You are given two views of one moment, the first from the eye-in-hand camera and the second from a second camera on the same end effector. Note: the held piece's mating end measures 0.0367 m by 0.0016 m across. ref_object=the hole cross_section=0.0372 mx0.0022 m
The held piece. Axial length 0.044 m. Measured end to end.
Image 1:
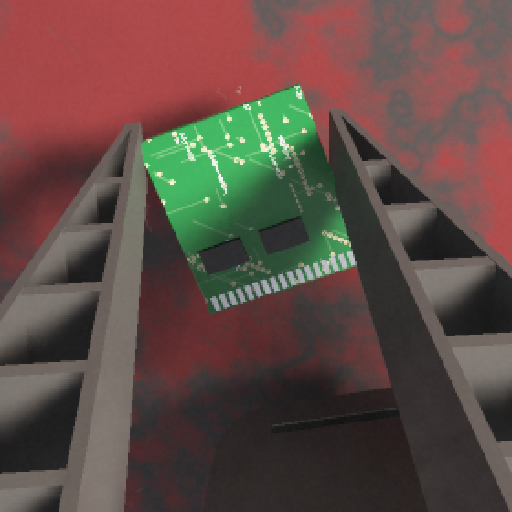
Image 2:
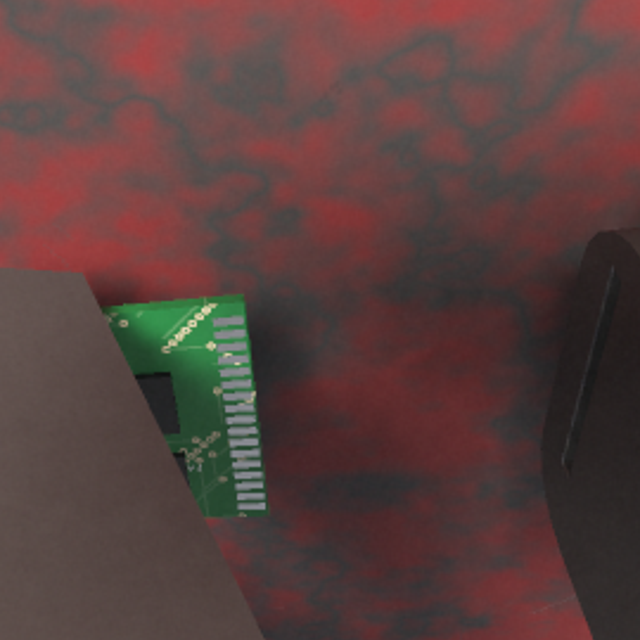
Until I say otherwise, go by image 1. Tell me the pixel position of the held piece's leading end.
[287, 286]

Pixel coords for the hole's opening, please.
[346, 418]

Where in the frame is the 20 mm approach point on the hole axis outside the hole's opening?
[318, 349]

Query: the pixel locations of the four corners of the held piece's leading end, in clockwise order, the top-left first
[211, 310], [364, 258], [366, 262], [211, 314]

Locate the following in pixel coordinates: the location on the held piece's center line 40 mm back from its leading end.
[223, 129]

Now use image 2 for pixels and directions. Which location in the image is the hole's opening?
[588, 382]

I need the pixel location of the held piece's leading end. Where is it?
[257, 412]

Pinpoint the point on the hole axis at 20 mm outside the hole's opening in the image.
[406, 394]

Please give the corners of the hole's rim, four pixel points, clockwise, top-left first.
[612, 267], [620, 283], [568, 476], [562, 461]

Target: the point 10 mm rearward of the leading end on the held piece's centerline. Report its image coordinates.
[178, 417]

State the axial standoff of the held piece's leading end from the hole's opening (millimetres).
37.9 mm

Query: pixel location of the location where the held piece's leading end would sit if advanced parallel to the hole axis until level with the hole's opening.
[587, 391]

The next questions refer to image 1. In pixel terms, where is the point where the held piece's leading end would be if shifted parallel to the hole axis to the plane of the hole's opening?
[341, 420]

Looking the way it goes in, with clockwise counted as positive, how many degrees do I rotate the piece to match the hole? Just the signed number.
+12

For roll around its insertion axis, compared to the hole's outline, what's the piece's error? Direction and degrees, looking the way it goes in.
Counterclockwise 12°

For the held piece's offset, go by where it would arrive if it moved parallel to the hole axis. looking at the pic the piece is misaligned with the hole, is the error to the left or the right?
to the left

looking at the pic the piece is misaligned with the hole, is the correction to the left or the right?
to the right

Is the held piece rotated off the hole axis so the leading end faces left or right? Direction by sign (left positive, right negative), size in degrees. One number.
0
